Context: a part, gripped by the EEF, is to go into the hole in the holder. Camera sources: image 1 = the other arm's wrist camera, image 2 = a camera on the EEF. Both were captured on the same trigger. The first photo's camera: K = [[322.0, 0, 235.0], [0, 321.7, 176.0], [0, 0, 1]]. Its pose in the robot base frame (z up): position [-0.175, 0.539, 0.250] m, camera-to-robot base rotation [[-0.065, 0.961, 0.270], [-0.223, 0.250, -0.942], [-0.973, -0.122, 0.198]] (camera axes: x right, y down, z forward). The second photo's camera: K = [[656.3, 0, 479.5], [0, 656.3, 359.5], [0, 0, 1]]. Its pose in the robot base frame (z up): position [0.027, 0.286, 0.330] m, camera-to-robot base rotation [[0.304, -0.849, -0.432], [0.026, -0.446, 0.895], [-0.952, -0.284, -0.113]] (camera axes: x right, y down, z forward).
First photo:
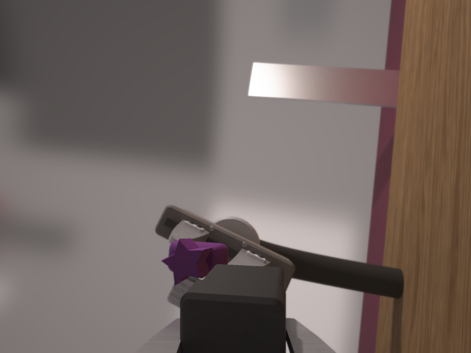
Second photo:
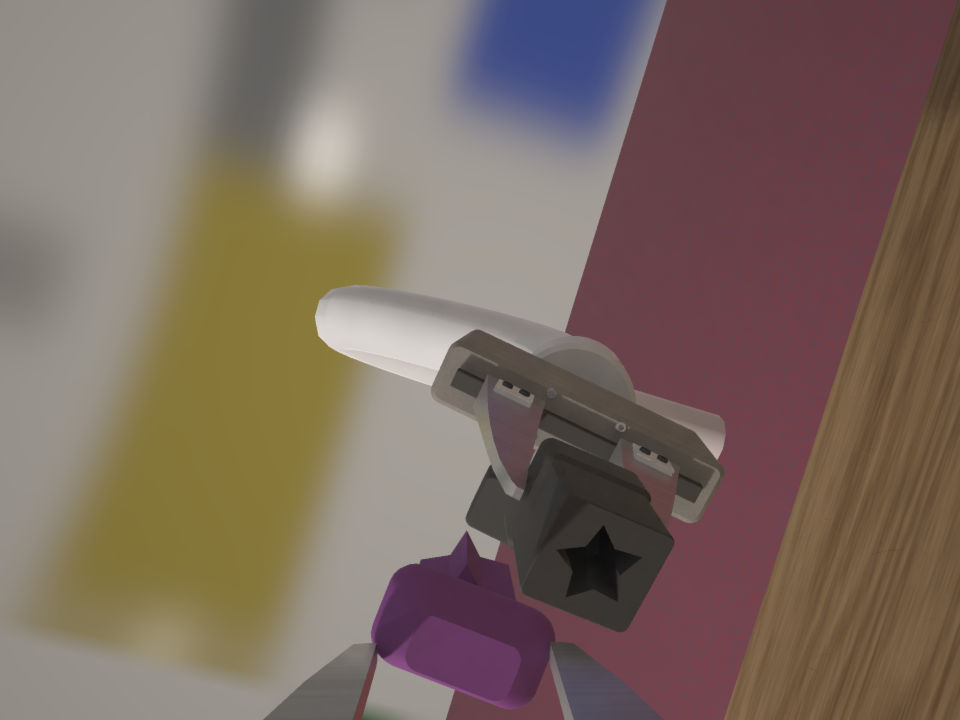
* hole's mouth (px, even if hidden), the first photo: (248, 299)
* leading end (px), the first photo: (183, 262)
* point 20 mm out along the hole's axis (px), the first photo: (253, 284)
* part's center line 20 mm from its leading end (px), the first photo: (192, 259)
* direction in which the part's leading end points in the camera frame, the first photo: [-0.08, -0.18, -0.98]
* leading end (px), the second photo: (463, 575)
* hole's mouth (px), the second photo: (597, 566)
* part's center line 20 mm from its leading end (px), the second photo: (463, 605)
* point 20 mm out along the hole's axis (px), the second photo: (615, 611)
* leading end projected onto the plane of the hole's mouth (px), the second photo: (463, 566)
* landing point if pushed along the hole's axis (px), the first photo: (180, 265)

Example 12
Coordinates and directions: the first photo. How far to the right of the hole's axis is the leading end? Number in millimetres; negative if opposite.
-31.8

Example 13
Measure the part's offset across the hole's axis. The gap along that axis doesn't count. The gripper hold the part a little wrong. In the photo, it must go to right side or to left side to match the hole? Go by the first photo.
Right side

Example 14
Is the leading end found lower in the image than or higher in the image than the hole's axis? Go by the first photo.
higher

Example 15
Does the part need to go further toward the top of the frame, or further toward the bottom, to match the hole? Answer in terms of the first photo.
Further toward the bottom

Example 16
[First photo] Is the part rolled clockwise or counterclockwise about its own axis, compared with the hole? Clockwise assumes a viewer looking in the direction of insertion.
counterclockwise

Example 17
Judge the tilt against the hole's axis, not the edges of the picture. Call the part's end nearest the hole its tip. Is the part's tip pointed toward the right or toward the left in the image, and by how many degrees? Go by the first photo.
Toward the right, 5°

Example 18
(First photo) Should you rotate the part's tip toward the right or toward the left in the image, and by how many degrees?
Toward the left, 5°

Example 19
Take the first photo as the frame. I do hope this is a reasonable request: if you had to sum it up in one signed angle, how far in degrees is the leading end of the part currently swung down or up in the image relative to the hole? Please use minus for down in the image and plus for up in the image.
+10°

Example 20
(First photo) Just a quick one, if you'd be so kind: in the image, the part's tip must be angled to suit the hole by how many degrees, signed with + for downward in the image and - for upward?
+10°

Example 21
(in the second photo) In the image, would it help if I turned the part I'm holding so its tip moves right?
Yes

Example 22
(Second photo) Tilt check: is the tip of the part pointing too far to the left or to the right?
left
